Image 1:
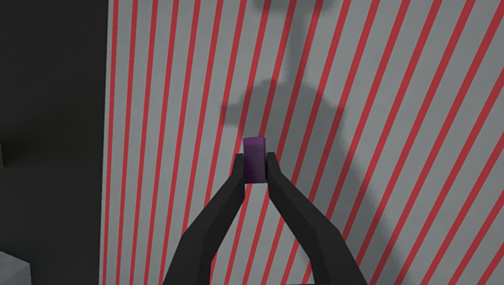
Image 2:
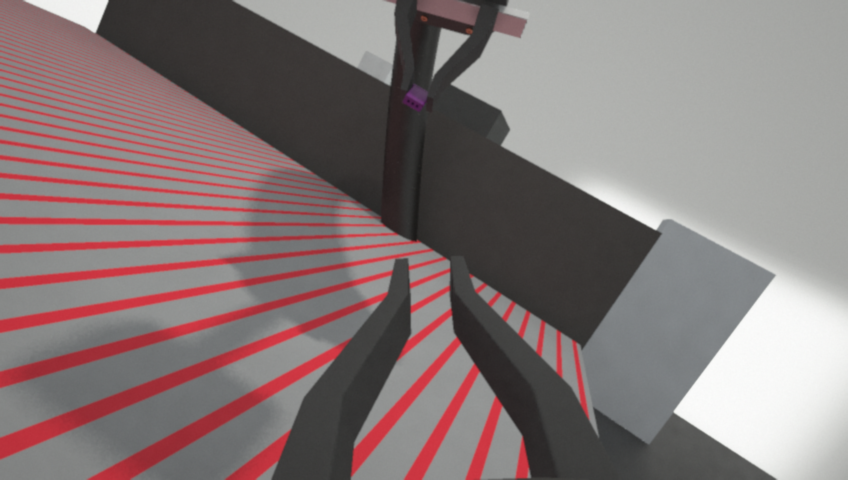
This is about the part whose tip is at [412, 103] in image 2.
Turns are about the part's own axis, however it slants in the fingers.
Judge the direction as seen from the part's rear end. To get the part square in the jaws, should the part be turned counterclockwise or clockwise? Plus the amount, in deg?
clockwise, 15 degrees
